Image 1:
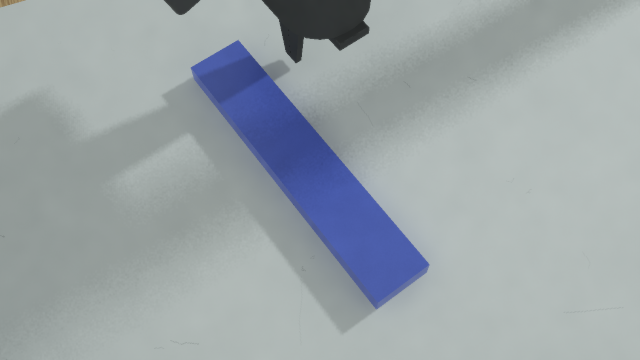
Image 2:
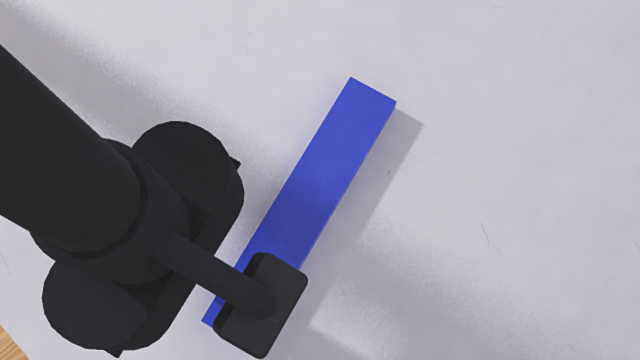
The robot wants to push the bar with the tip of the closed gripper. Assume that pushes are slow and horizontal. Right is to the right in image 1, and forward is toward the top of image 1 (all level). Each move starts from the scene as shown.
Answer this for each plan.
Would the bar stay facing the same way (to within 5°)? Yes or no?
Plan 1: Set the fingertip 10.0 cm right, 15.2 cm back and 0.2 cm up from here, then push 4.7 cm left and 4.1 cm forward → Yes
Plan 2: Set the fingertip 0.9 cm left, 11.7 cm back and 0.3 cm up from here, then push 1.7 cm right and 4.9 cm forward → Yes
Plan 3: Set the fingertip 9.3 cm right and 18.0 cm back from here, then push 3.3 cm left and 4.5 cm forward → Yes
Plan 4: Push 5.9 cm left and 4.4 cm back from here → No
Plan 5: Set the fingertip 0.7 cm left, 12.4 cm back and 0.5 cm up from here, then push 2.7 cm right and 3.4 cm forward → No
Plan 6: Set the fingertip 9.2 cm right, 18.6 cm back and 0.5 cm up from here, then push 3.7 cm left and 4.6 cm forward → Yes
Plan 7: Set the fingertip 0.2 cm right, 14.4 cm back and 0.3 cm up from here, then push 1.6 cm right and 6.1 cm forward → No
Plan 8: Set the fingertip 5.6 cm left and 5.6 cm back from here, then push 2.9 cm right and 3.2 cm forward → No
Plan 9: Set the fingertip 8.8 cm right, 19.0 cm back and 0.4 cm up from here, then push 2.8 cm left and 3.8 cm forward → Yes
